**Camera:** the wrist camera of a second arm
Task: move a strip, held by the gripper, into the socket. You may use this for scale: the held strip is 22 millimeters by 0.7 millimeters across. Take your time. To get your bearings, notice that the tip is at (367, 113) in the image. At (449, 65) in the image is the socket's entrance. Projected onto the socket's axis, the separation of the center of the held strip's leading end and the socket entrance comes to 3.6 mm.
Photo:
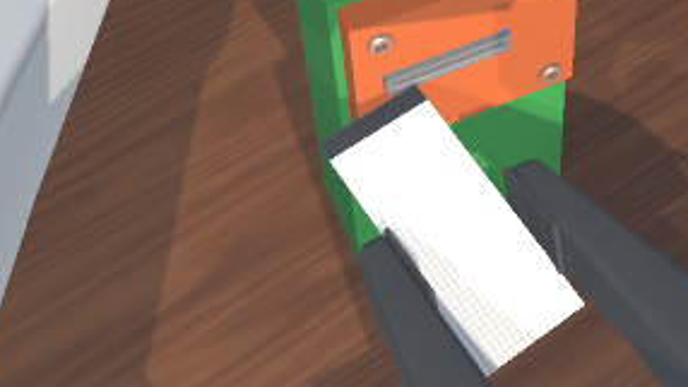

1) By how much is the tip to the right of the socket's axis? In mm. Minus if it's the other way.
-18
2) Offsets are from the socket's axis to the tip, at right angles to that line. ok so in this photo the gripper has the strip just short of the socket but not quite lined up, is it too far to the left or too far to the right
too far to the left
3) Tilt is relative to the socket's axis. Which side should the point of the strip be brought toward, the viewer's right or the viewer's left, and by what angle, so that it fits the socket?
The viewer's right, 10°
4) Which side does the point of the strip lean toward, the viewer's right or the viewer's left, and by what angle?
The viewer's left, 10°
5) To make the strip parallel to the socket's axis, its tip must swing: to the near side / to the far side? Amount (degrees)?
Far side, 11 degrees
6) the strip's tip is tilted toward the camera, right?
yes
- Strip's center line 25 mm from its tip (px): (446, 220)
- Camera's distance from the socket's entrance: 28.8 cm
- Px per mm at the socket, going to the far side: 2.8
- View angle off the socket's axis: 58 degrees
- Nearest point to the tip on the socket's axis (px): (457, 79)
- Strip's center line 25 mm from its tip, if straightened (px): (419, 226)
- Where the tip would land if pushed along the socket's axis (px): (360, 98)
